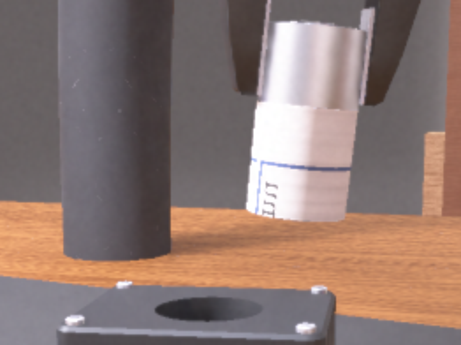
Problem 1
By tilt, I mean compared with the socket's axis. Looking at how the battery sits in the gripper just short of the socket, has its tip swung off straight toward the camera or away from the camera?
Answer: Its tip has swung 2° away from the camera.

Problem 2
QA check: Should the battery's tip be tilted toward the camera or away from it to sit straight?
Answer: The tip should be tilted 2° toward the camera.

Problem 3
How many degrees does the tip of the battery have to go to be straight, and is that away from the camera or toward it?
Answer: 2°, toward the camera

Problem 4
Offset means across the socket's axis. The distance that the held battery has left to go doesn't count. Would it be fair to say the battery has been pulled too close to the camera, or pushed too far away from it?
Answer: pushed

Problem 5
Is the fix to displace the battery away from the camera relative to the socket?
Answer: No

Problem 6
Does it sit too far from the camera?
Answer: Yes.

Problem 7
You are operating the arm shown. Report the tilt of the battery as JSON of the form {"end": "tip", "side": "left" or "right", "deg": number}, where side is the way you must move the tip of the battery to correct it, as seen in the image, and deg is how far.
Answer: {"end": "tip", "side": "right", "deg": 6}

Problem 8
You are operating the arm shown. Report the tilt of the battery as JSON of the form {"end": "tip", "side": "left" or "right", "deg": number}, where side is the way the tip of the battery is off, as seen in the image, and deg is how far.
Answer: {"end": "tip", "side": "left", "deg": 6}

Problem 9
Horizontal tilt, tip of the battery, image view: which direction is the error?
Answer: Left

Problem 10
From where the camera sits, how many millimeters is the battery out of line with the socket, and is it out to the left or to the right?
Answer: 28.1 mm, to the right

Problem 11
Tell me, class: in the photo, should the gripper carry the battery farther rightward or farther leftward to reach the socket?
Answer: It should carry it farther leftward.
